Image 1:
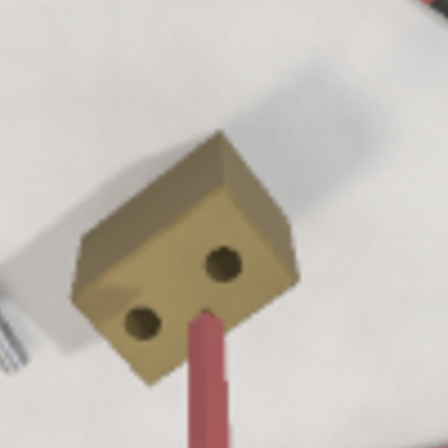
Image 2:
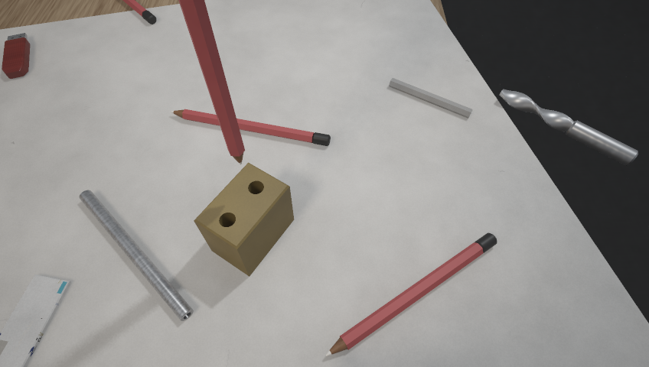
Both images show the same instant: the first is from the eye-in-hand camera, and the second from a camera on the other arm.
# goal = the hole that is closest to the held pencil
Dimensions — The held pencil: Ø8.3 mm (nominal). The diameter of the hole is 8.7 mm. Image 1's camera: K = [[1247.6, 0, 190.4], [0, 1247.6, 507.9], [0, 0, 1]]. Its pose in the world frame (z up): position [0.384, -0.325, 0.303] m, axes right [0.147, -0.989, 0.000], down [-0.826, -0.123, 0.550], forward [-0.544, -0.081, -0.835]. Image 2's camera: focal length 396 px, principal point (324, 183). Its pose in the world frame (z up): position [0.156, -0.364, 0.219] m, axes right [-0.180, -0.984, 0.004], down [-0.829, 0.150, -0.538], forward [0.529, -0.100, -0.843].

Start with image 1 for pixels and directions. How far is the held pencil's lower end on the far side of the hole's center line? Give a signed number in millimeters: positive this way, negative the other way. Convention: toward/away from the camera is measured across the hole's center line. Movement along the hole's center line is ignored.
0
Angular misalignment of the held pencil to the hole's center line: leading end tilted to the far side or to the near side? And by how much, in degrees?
0 degrees
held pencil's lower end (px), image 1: (205, 307)
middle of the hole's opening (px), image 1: (223, 265)
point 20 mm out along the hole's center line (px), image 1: (225, 301)
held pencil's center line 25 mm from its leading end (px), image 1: (207, 360)
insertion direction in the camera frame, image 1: [0.00, -0.55, 0.84]
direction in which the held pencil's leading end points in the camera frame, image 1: [0.00, -0.55, 0.84]
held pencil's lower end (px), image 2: (240, 164)
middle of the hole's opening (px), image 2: (256, 187)
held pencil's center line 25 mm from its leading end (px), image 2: (230, 131)
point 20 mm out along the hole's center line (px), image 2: (250, 166)
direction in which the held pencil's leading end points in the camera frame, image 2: [0.00, 0.54, 0.84]
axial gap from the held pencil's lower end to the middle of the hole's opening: 24 mm
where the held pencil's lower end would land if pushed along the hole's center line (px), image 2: (248, 189)
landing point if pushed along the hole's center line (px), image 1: (204, 264)
